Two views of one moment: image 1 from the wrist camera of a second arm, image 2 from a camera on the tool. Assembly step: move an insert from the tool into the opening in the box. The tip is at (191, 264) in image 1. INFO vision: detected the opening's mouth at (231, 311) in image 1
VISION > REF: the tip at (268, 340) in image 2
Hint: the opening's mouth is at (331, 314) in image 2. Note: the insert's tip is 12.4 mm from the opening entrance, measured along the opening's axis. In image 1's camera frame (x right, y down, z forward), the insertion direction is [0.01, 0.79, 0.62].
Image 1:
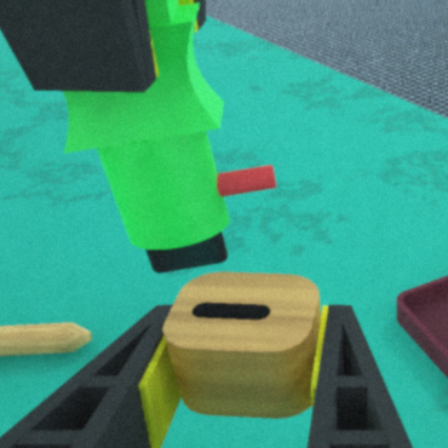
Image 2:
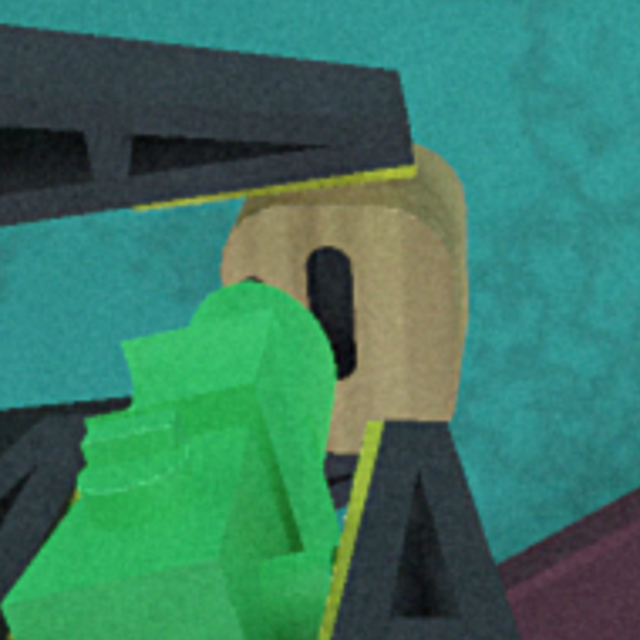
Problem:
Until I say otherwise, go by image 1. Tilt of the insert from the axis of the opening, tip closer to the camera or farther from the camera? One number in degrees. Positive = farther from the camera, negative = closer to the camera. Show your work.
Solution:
If it were straight, the insert would be seen about 56° from end-on
It's seen about 61° from end-on
Its tail end leans 61 - 56 = 5° farther from the camera, so its tip points closer to the camera
Answer: -5

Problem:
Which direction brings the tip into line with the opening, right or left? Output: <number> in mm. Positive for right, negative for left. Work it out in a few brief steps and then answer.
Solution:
Tip at (191, 264), opening at (231, 311)
Gap along the axis ≈ 12.4 mm
Pushed straight in, it lands at (204, 323)
Its miss has a component of 28.8 px left
Scale that way ≈ 6.01 px/mm
Offset = 28.8 / 6.01 = 4.8 mm
Answer: 4.8

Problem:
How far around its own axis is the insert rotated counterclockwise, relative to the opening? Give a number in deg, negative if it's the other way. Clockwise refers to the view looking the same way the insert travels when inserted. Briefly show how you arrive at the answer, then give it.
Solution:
Across its tip, its midline runs from (155, 270) to (226, 258)
Matched to the opening, that would run from (157, 266) to (225, 262)
So it's rolled about 13° counterclockwise
Answer: 13

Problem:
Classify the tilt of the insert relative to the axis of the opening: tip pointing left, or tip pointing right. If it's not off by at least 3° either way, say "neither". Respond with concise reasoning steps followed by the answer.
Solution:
Tip at (191, 264)
20 mm back along its center line: (154, 145)
If it were straight, that would be at (165, 149)
The difference has a component of 10.7 px left
At about 7.33 px/mm, that's 10.7 / 7.33 = 1.5 mm
Its tail end leans asin(1.5 / 20) = 4° that way, so its tip points right
Answer: Right

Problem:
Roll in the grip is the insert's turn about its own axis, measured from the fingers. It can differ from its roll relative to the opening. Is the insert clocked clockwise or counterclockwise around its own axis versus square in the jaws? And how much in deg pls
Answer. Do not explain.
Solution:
Counterclockwise, 13°

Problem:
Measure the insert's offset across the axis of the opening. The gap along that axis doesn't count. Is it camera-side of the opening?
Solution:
Yes.

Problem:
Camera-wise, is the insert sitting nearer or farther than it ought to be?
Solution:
nearer
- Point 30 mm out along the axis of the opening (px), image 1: (201, 153)
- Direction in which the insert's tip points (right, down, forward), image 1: [0.11, 0.82, 0.56]
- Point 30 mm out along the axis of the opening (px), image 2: (281, 487)
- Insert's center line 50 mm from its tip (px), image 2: (186, 638)
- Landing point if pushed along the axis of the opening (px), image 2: (290, 277)
